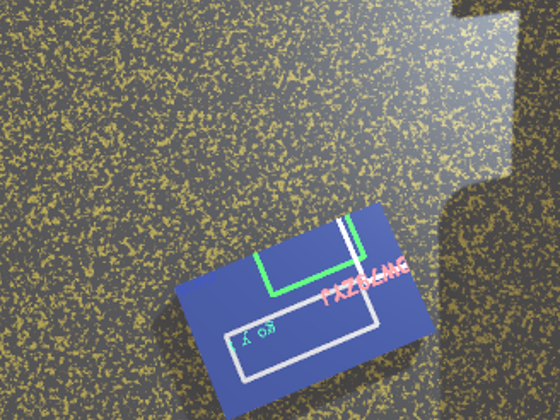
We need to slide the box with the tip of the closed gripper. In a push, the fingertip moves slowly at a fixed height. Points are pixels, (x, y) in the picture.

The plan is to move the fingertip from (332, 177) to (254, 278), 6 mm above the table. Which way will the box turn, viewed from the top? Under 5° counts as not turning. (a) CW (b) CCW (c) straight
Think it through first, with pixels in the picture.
In the picture, it goes mostly down.
The center of mass is at (304, 310).
The push's line passes left of the center of mass.
Pushing down, left of the center of mass, turns it counterclockwise.
Answer: b
